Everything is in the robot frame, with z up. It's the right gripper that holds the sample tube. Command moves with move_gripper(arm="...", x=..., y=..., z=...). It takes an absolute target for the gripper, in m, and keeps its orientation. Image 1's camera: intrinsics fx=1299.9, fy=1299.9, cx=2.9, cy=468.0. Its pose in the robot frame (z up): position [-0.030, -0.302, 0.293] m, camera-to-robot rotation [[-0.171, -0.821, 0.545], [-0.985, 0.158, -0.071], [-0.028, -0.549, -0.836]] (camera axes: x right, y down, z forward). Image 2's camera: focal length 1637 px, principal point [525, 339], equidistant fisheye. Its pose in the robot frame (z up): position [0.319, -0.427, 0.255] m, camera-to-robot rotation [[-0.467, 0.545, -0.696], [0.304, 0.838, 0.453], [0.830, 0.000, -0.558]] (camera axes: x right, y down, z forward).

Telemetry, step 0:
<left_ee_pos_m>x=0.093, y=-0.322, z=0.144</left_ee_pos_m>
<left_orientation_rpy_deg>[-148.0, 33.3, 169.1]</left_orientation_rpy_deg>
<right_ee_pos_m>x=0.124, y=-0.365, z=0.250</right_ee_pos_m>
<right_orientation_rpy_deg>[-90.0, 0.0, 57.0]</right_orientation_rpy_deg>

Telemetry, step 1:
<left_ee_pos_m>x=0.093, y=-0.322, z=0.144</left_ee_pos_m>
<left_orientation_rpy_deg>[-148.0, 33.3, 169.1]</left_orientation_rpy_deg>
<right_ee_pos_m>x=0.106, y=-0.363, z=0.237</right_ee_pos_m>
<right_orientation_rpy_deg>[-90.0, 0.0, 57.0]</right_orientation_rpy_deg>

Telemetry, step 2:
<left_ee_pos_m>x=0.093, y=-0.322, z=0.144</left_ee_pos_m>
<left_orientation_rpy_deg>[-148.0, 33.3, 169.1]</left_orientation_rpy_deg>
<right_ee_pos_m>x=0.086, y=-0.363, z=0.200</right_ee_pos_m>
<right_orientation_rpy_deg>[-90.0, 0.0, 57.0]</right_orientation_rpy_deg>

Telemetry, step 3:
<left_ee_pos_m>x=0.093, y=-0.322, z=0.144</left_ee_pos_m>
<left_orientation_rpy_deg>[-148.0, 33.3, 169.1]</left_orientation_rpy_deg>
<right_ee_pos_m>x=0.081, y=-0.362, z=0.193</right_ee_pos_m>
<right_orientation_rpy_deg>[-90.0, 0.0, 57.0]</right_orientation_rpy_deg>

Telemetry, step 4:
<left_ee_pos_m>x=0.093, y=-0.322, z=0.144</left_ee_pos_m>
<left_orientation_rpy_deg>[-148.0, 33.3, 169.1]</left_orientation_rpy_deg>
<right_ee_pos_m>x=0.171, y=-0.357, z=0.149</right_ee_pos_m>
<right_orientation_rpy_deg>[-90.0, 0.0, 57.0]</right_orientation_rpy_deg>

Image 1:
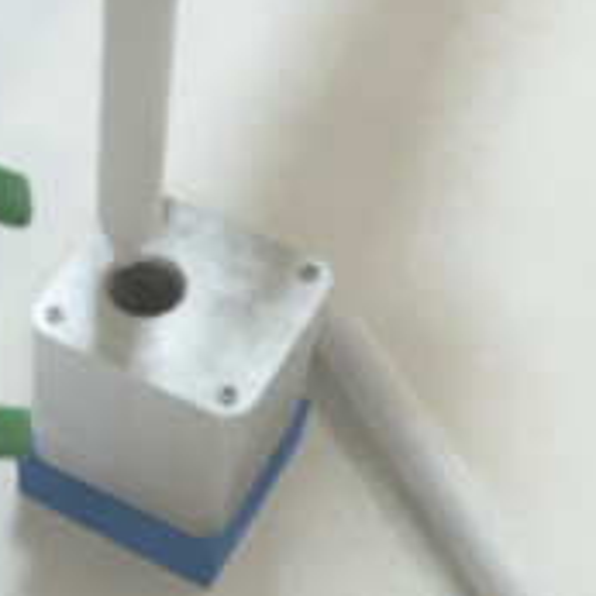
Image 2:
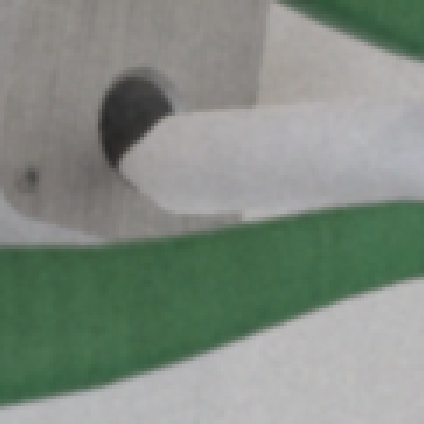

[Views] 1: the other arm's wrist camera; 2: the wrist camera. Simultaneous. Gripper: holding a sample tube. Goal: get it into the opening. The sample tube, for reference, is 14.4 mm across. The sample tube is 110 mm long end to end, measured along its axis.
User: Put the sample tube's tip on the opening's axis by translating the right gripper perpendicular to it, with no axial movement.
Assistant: move_gripper(arm="right", x=0.164, y=-0.360, z=0.149)
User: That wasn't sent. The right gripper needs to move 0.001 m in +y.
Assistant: move_gripper(arm="right", x=0.171, y=-0.356, z=0.149)
